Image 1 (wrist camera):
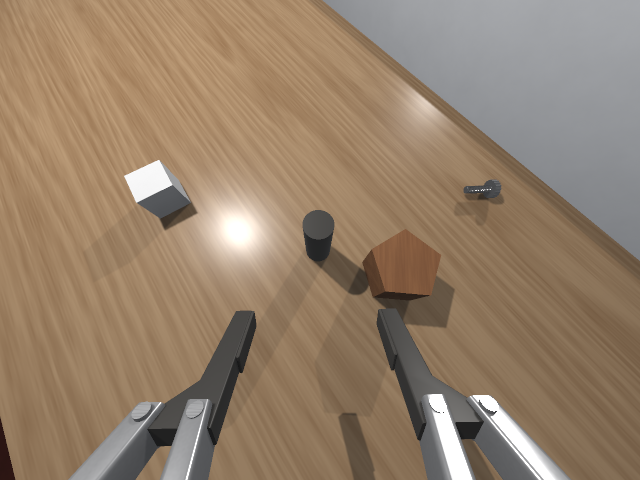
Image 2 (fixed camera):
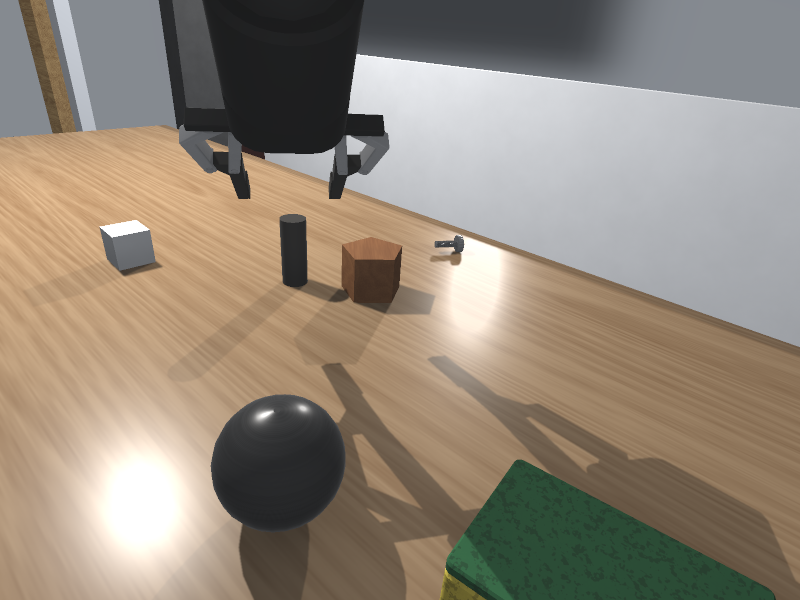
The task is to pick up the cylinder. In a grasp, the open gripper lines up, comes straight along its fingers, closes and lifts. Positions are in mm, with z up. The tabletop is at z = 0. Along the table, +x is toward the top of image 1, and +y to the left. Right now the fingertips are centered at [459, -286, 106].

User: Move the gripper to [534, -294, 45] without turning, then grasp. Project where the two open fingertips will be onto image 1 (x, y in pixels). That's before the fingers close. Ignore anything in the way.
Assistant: [293, 223] and [362, 223]

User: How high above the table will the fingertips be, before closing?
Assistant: 45 mm

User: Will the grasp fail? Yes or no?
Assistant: No
